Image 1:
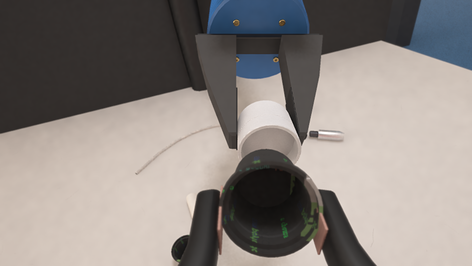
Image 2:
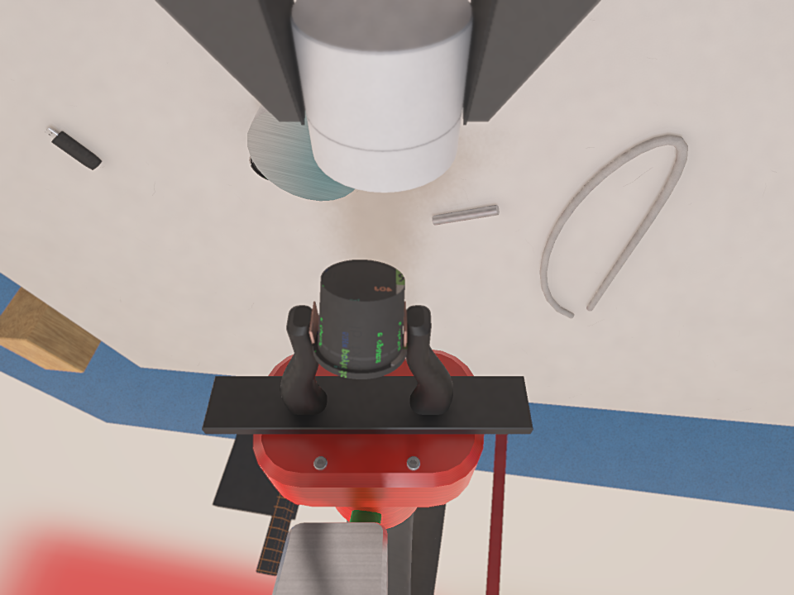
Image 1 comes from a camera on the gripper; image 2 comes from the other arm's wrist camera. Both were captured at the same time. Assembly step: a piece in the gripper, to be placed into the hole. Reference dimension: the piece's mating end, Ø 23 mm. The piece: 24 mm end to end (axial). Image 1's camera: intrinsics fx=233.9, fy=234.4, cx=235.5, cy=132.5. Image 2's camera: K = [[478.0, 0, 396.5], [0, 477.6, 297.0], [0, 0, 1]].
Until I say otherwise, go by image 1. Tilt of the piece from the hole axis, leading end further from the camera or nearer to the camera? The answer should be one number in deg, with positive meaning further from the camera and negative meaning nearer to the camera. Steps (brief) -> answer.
Leading end at [265, 179]
20 mm back along its center line: [269, 204]
If it were straight, that would be at [272, 226]
The difference has a component of 17.3 px nearer to the camera
At about 2.31 px/mm, that's 17.3 / 2.31 = 7.5 mm
Its rear end leans asin(7.5 / 20) = 22° that way, so its leading end points further from the camera
Answer: 22
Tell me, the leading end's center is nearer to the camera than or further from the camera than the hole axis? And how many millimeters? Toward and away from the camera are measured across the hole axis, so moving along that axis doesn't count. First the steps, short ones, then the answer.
Image 1: leading end at [265, 179], hole at [269, 152]
Image 2: leading end at [363, 278], hole at [385, 145]
Let g be the gap along the axis, d the offset away from image 1's camera, and s the offset to the right in image 1
s ≈ -3.7 mm
In image 1 it looks 9.4 mm out along the axis: 0.6 g + 0.8 d + 0.02 s = 9.4
In image 2 it looks 34.4 mm out along the axis: 0.81 g - 0.57 d + 0.14 s = 34.4
Solving: g = 33.7 mm, d = -13.4 mm
Answer: 13.4 mm nearer
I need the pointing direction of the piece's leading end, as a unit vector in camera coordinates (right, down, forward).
[0.07, -0.17, 0.98]
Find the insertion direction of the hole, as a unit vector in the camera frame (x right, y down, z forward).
[0.00, -0.52, 0.85]
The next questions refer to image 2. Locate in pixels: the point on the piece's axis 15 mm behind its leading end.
[361, 324]
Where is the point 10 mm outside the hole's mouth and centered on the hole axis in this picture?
[385, 180]
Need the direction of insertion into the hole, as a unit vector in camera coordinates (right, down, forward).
[0.00, -0.60, -0.80]
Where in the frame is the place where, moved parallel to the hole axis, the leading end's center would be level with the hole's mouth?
[354, 180]
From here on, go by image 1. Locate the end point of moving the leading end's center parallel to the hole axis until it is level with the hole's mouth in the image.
[258, 132]
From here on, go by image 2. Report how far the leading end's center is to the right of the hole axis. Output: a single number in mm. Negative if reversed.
-7.3
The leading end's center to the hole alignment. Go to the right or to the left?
Right
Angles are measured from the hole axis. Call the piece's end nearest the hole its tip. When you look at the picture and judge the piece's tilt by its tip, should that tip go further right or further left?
The tip should go further left.
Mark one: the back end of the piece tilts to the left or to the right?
left
